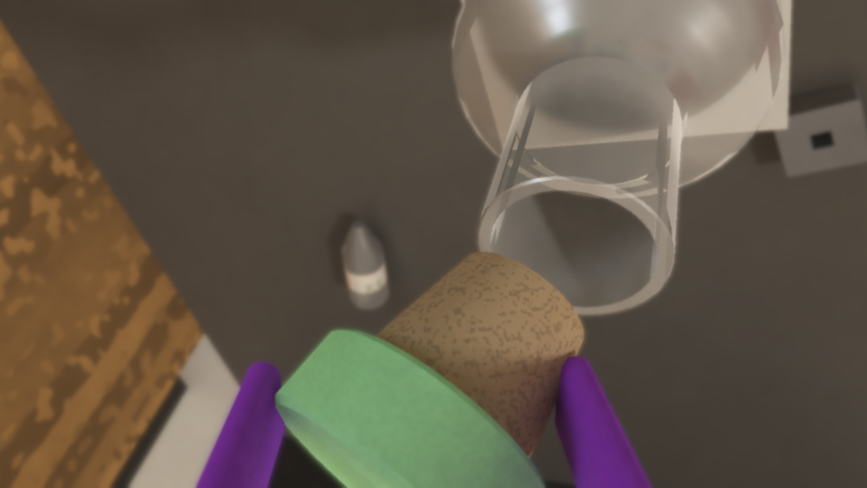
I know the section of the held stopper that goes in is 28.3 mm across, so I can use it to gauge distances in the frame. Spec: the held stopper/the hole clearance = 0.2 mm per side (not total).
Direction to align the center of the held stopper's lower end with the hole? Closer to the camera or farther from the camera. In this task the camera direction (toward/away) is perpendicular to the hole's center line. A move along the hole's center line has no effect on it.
Farther
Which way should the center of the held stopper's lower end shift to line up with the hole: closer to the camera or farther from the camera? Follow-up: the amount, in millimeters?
Farther, 1.7 mm
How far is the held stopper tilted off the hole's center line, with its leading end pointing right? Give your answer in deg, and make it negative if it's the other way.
21
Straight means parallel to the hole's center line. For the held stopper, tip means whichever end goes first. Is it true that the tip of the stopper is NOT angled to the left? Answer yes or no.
yes
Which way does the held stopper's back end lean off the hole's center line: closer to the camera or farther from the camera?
Farther
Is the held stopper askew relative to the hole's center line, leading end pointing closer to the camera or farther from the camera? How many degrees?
Closer, 11°
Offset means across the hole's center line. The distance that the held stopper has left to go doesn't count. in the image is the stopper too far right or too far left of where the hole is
too far left
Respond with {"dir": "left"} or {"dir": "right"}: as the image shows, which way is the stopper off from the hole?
{"dir": "left"}
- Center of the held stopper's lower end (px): (520, 302)
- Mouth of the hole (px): (571, 253)
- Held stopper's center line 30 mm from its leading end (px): (406, 454)
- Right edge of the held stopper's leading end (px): (583, 340)
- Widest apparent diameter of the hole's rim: 169 px
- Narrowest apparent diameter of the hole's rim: 114 px
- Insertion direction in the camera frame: [0.29, -0.69, 0.67]
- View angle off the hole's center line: 46°
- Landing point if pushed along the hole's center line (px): (536, 238)
